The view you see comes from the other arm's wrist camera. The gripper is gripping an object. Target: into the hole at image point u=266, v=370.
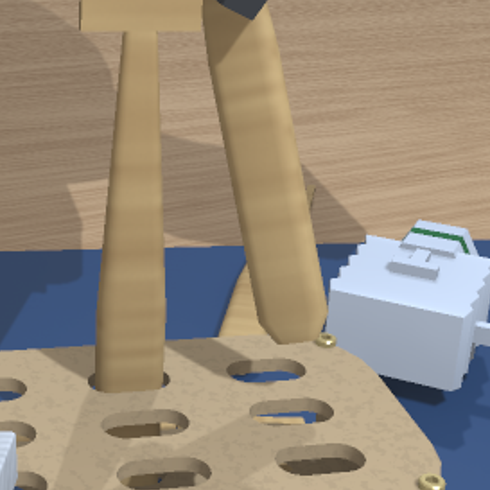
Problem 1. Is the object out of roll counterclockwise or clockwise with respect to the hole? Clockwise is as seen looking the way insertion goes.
clockwise
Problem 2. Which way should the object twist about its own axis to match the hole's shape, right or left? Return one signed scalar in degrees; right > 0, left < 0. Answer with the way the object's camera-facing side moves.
31
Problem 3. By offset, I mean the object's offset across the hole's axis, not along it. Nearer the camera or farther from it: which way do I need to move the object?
Farther from it.
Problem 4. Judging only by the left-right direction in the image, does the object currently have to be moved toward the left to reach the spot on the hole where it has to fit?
Yes
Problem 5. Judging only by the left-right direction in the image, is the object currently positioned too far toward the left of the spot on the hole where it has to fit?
No
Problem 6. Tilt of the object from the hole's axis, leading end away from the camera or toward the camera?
toward
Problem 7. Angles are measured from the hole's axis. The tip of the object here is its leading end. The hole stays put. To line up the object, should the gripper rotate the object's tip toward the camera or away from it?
Rotate the tip 15° away from the camera.
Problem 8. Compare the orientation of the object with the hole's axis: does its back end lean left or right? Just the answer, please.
left
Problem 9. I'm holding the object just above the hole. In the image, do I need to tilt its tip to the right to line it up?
No
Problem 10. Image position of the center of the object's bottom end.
(297, 340)
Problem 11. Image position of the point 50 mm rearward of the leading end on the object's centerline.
(240, 41)
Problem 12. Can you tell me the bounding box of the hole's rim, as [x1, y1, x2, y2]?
[226, 358, 305, 382]
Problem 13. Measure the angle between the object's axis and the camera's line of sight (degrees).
79 degrees
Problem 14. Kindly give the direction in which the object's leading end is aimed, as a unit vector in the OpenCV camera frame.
[0.20, 0.98, 0.10]
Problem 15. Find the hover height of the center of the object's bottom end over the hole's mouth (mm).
11.0 mm
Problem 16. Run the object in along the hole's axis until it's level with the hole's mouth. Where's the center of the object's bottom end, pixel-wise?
(292, 398)
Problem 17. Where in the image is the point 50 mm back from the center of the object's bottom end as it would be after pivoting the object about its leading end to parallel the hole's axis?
(326, 42)
